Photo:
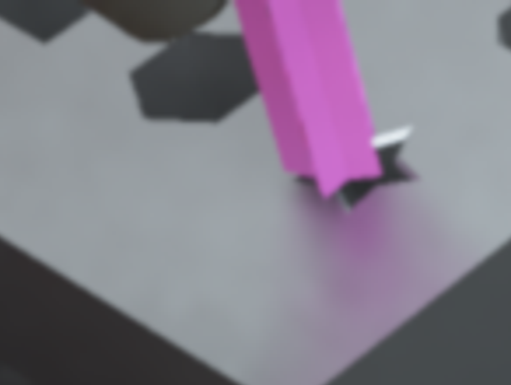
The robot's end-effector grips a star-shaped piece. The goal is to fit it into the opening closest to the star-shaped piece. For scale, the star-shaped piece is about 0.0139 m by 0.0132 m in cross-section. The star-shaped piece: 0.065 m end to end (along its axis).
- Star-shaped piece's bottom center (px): (336, 162)
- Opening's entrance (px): (360, 165)
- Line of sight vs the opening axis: 52°
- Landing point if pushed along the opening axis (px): (339, 171)

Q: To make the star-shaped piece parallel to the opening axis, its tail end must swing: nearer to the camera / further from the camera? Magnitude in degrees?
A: Further, 3°

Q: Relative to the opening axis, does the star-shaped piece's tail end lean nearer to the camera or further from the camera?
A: Nearer

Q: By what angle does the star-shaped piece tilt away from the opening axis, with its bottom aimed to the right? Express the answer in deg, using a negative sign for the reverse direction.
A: -1
